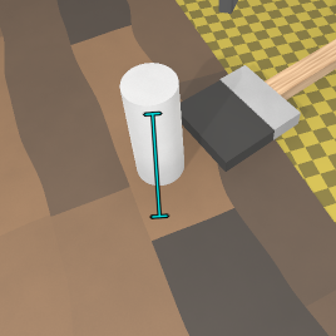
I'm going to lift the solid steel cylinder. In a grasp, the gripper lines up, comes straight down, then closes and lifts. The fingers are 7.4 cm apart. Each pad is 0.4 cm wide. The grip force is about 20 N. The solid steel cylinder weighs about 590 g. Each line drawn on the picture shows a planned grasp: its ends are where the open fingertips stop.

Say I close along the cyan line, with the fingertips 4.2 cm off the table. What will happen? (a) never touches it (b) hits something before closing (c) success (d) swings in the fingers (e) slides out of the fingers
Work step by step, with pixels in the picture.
Open fingertips: (152, 113) and (159, 216)
Way in: a finger hits the solid steel cylinder at (141, 69).
Answer: b
